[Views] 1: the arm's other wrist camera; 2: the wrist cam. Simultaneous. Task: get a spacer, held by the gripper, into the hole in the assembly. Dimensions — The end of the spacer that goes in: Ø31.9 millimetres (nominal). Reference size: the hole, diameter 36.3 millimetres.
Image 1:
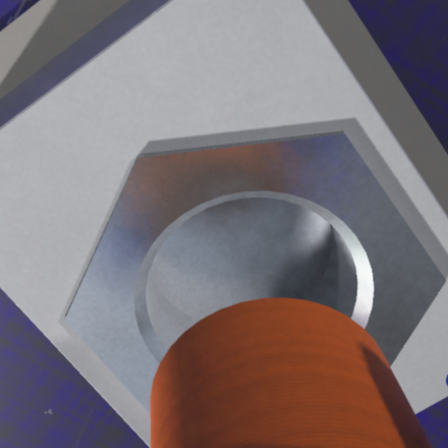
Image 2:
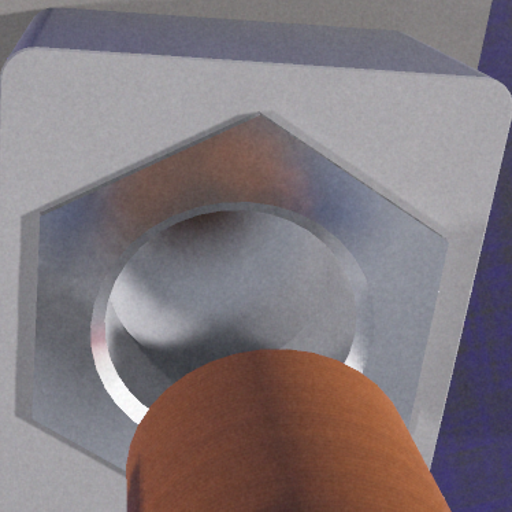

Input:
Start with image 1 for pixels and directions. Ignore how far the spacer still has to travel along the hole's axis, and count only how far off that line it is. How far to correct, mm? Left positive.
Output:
-1.4 mm

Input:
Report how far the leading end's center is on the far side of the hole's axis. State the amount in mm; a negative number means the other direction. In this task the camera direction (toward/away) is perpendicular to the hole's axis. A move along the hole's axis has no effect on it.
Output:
-1.6

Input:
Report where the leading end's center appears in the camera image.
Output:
(270, 402)

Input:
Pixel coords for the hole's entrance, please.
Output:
(253, 300)

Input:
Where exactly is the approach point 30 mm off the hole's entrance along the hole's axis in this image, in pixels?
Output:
(288, 428)

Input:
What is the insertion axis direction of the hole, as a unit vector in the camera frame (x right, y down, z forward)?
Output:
[0.00, -0.33, 0.94]

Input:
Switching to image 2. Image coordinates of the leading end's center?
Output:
(267, 473)

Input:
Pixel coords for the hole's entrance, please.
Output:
(232, 334)

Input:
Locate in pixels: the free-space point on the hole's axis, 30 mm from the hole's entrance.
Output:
(269, 478)

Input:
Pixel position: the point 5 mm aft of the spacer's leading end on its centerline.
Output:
(276, 505)

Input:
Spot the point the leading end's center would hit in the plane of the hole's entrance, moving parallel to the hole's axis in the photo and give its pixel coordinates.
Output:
(235, 346)

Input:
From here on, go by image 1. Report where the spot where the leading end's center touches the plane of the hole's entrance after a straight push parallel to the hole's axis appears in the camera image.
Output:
(243, 294)
